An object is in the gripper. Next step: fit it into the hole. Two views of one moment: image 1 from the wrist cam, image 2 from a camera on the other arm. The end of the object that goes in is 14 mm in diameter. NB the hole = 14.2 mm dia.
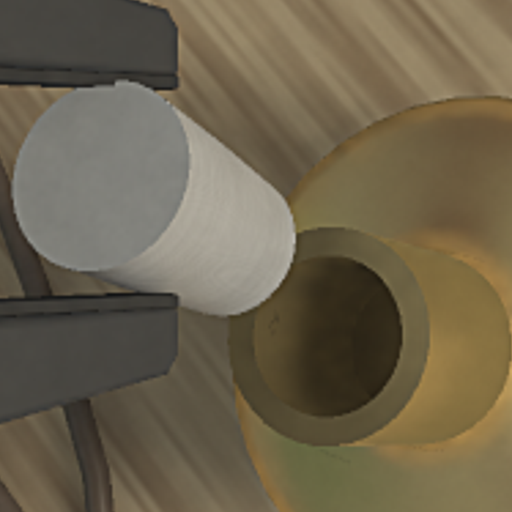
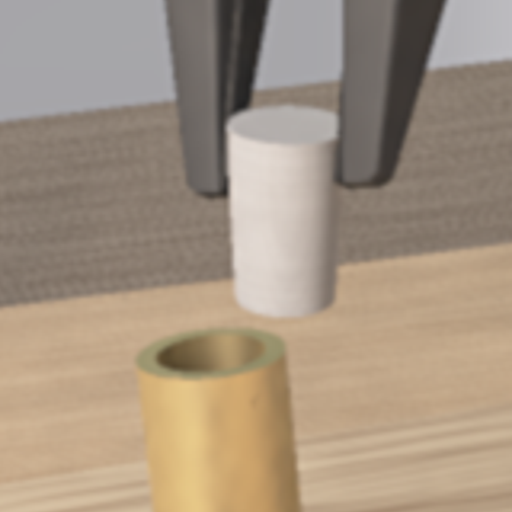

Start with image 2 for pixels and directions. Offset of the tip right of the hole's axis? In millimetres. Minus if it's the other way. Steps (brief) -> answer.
Tip at (285, 297), hole at (210, 352)
Gap along the axis ≈ 5.8 mm
Pushed straight in, it lands at (289, 340)
Its miss has a component of 80.3 px right
Scale that way ≈ 7.86 px/mm
Offset = 80.3 / 7.86 = 10.2 mm
So: 10.2
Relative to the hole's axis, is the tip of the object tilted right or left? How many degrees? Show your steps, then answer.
Tip at (285, 297)
20 mm back along its center line: (287, 148)
If it were straight, that would be at (271, 144)
The difference has a component of 15.9 px right
At about 8.08 px/mm, that's 15.9 / 8.08 = 2.0 mm
Its tail end leans asin(2.0 / 20) = 6° that way, so its tip points left
So: left, 6°
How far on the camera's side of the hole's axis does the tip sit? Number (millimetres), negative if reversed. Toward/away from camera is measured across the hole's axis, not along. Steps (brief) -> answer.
Image 2: tip at (285, 297), hole at (210, 352)
Image 1: tip at (227, 244), hole at (326, 335)
Let g be the gap along the axis, d the offset away from image 2's camera, and s the offset to the right in image 2
s ≈ 10.2 mm
In image 2 it looks 6.0 mm out along the axis: 0.94 g + 0.33 d - 0.01 s = 6.0
In image 1 it looks -6.8 mm across the axis (down is positive): 0.63 d - 0.78 s = -6.8
Solving: g = 5.8 mm, d = 1.8 mm
So: -1.8
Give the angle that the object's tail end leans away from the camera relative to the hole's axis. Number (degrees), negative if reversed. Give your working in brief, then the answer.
If it were straight, the object would be seen about 72° from end-on
It's seen about 67° from end-on
Its tail end leans 72 - 67 = 5° towards the camera, so its tip points away from the camera
So: -5
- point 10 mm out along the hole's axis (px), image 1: (279, 330)
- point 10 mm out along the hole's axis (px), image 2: (202, 278)
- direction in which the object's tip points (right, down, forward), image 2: [0.01, 0.93, 0.37]
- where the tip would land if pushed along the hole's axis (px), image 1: (256, 250)
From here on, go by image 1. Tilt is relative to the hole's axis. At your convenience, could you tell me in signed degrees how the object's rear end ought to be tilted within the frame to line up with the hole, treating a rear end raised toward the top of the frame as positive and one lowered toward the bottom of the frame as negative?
-8°
